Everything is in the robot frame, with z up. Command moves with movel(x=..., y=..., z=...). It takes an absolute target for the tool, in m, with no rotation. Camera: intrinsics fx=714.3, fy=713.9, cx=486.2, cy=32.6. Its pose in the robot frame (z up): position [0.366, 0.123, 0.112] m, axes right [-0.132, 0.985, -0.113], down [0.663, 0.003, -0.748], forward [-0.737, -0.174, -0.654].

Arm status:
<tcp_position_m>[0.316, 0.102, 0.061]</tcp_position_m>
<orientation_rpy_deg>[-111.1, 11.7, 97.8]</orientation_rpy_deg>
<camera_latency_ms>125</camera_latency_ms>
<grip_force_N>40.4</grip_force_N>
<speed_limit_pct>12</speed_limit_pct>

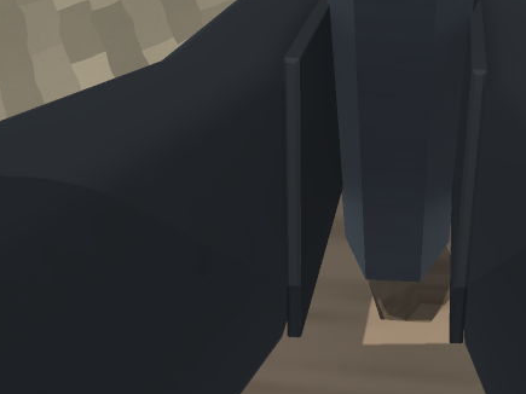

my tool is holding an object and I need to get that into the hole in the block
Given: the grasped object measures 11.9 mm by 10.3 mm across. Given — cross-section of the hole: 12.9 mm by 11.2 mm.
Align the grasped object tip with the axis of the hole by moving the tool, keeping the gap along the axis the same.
movel(x=0.313, y=0.101, z=0.061)
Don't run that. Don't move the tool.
movel(x=0.316, y=0.102, z=0.061)
